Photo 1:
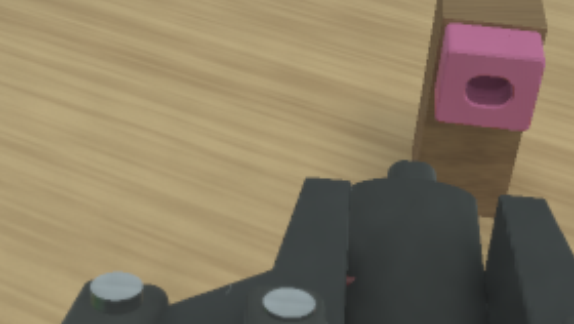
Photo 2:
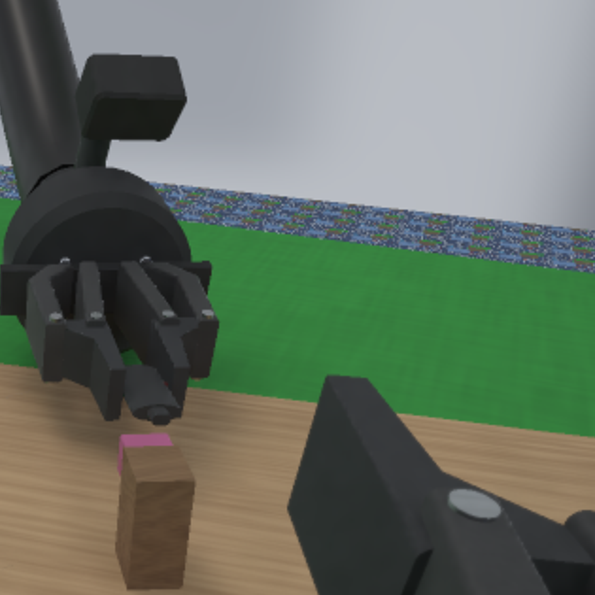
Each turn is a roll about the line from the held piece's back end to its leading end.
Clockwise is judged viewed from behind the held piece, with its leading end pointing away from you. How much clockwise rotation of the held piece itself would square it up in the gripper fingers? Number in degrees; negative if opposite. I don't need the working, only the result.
0
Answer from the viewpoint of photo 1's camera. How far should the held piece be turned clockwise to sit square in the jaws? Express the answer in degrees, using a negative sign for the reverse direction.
0
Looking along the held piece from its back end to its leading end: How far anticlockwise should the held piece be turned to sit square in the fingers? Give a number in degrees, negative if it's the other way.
0
